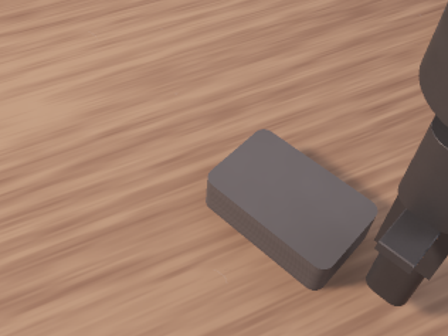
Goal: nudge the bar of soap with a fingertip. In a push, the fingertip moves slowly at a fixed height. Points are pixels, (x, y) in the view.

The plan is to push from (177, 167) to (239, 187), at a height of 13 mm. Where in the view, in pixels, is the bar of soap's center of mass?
(287, 204)

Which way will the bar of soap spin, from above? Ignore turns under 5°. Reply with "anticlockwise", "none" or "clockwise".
none
